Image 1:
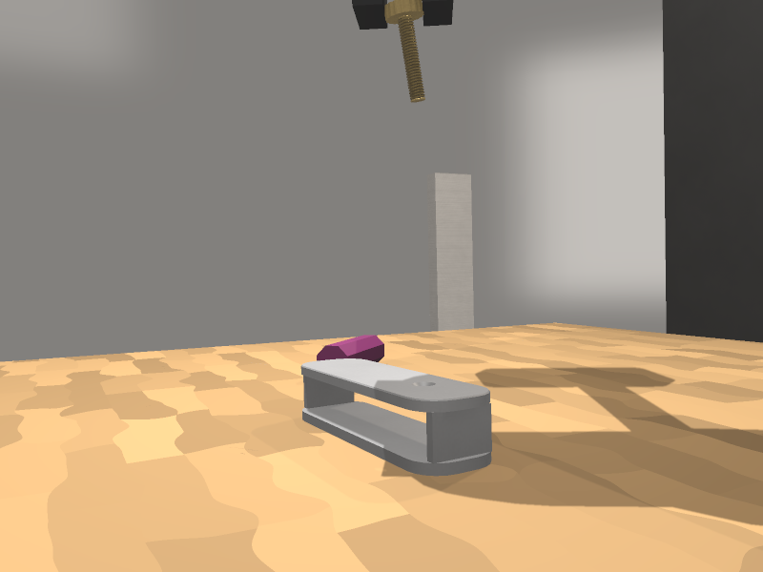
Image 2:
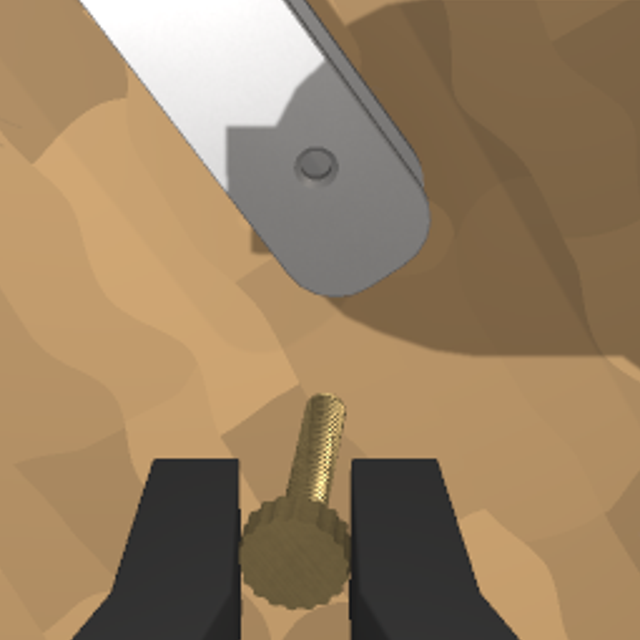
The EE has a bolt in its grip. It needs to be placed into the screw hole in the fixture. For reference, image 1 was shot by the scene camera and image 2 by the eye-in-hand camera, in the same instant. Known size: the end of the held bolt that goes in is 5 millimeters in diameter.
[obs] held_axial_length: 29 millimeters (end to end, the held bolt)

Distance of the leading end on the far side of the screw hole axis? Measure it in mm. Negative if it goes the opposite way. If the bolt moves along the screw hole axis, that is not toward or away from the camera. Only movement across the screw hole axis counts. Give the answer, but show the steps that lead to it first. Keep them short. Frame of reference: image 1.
Image 1: leading end at (418, 100), screw hole at (423, 384)
Image 2: leading end at (326, 408), screw hole at (316, 167)
Let g be the gap along the axis, d the offset away from image 1's camera, and s the offset to the right in image 1
s ≈ 0.1 mm
In image 1 it looks 87.6 mm out along the axis: 0.98 g + 0.18 d = 87.6
In image 2 it looks 29.0 mm out along the axis: 0.34 g - 0.94 d + 0.01 s = 29.0
Solving: g = 89.1 mm, d = 1.4 mm
Final answer: +1.4
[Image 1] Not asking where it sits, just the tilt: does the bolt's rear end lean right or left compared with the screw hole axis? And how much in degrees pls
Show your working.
Leading end at (418, 100)
20 mm back along its center line: (407, 35)
If it were straight, that would be at (416, 36)
The difference has a component of 8.9 px left
At about 3.23 px/mm, that's 8.9 / 3.23 = 2.8 mm
Its rear end leans asin(2.8 / 20) = 8° that way, so its leading end points right
Final answer: Left, 8 degrees
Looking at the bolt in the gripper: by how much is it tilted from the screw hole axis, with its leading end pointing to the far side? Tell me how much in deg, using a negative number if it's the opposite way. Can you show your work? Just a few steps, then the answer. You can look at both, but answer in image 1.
If it were straight, the bolt would be seen about 105° from end-on
It's seen about 99° from end-on
Its rear end leans 105 - 99 = 6° to the near side, so its leading end points to the far side
Final answer: +6
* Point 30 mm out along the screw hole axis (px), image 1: (421, 288)
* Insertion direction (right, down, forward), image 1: [0.02, 1.00, 0.02]
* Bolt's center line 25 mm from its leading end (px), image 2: (298, 539)
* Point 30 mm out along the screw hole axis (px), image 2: (318, 233)
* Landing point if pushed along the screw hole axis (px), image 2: (316, 162)
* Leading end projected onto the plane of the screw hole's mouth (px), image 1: (424, 383)
